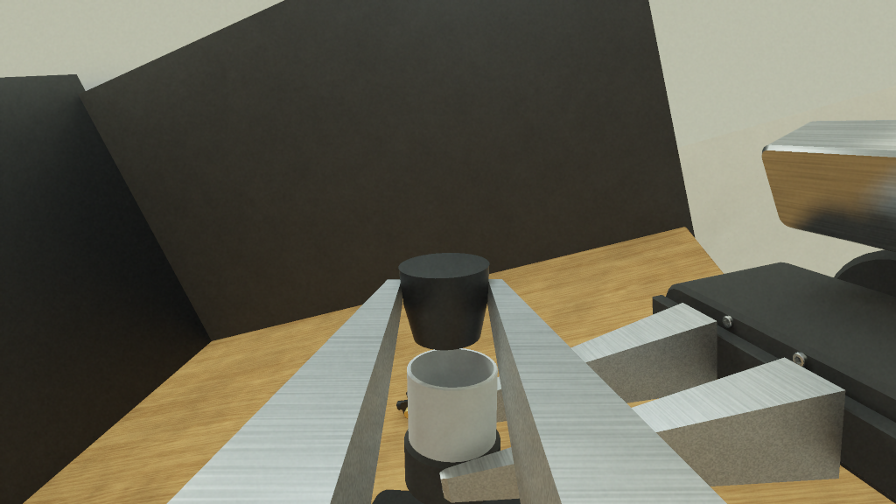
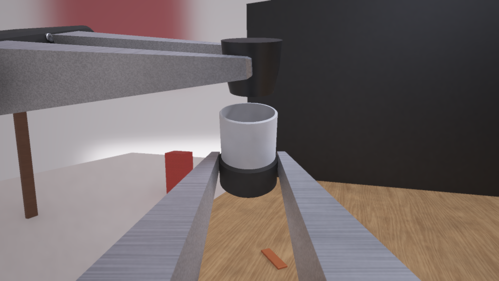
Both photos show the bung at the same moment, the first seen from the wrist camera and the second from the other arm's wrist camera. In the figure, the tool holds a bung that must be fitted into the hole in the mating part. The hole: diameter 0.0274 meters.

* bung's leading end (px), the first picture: (447, 335)
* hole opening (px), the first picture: (452, 366)
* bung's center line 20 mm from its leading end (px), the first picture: (444, 276)
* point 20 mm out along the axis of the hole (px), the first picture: (452, 309)
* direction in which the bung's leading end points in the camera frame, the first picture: [0.04, 0.97, 0.26]
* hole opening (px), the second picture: (248, 111)
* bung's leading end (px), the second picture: (251, 91)
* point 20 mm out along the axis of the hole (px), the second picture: (248, 72)
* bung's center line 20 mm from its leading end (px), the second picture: (251, 49)
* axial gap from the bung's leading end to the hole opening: 10.4 mm
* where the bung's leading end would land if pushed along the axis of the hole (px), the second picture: (251, 110)
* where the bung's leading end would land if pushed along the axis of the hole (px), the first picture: (447, 364)
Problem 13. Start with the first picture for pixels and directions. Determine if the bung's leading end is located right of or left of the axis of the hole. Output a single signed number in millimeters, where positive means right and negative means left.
-1.6
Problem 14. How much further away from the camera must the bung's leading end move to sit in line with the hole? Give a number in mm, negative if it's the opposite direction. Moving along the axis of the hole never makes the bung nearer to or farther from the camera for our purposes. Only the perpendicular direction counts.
-1.4
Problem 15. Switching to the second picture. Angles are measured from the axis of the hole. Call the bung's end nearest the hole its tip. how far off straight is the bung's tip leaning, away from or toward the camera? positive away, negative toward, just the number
-2.3°
